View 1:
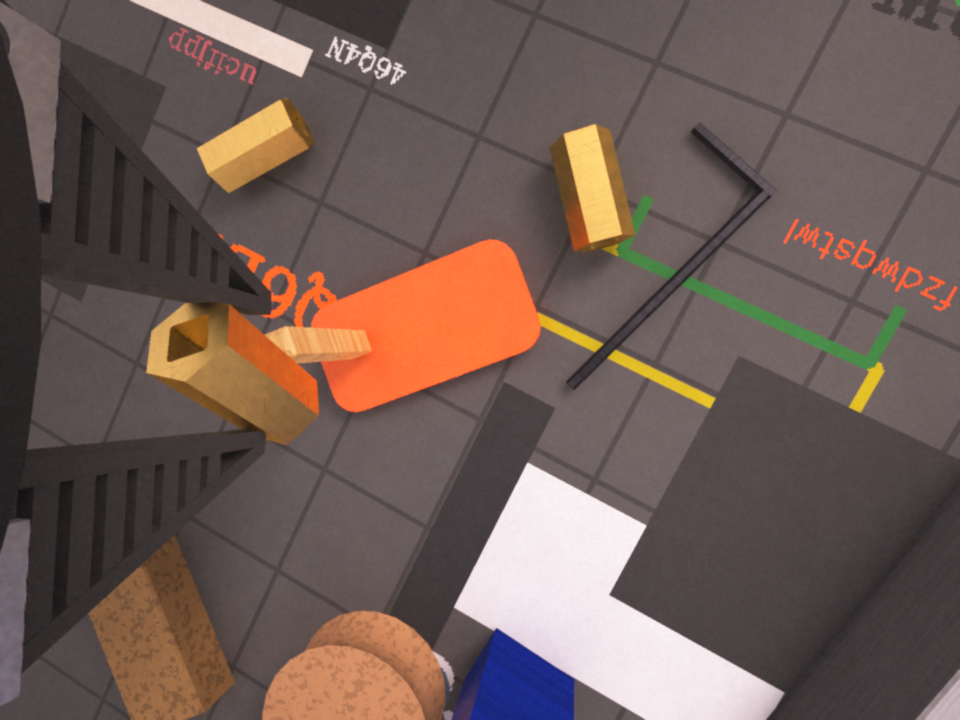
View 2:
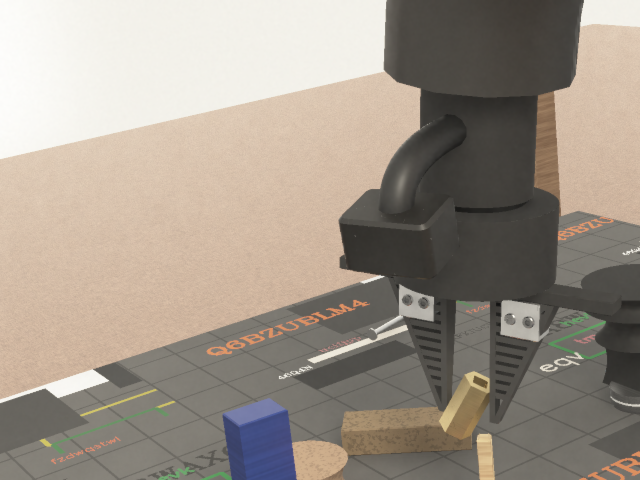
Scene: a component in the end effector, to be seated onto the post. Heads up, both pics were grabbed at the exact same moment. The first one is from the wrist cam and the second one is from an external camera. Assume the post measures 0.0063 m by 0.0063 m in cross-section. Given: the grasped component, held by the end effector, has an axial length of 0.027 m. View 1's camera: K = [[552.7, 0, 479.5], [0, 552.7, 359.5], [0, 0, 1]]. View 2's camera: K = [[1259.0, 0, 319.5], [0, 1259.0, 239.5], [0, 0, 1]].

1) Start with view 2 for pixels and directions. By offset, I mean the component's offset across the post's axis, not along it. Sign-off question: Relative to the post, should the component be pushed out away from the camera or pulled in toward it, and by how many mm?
In toward the camera, 1.2 mm
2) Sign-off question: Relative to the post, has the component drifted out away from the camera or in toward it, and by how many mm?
Out away from the camera, 1.2 mm
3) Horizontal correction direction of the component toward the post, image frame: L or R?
R
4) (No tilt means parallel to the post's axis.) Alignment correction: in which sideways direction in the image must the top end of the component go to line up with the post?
Left
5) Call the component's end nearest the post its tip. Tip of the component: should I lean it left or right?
Right.
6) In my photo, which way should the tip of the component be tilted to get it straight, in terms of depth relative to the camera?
Toward the camera
